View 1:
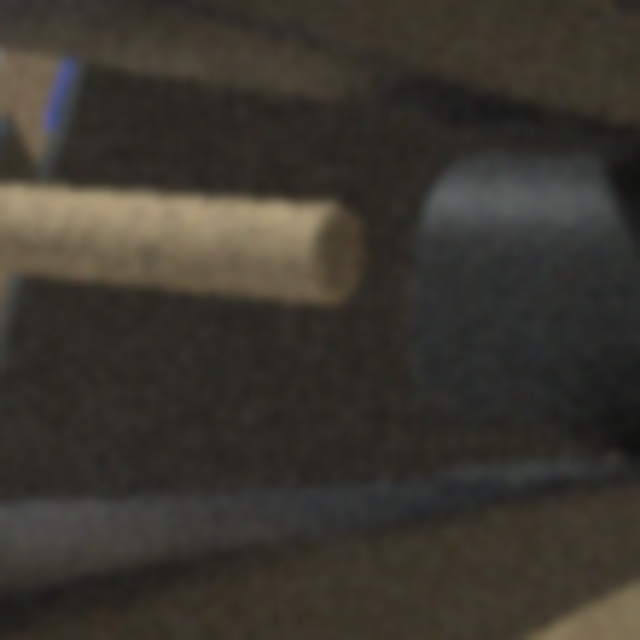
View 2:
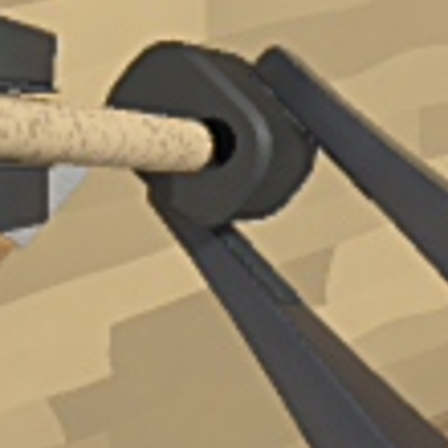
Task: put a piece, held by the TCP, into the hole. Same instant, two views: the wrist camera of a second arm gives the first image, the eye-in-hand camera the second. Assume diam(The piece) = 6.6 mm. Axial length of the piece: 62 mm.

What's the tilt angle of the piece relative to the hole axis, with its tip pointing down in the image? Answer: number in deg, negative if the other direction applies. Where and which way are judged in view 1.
+2
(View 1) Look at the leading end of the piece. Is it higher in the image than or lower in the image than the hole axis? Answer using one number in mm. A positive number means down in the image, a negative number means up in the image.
-0.4
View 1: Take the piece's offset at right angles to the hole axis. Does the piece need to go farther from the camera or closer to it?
Farther from the camera, by 1.3 mm.
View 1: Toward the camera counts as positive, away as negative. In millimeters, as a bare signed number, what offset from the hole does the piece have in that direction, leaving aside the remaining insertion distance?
1.3
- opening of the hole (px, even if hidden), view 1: (468, 265)
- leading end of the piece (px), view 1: (343, 256)
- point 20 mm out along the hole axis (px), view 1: (257, 257)
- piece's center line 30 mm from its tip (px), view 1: (67, 233)
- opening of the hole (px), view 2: (212, 142)
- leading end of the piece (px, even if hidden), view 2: (189, 146)
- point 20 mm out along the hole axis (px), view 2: (150, 140)
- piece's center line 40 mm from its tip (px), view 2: (38, 130)
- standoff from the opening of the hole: 10.5 mm
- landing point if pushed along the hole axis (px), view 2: (220, 147)
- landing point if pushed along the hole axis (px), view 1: (458, 260)
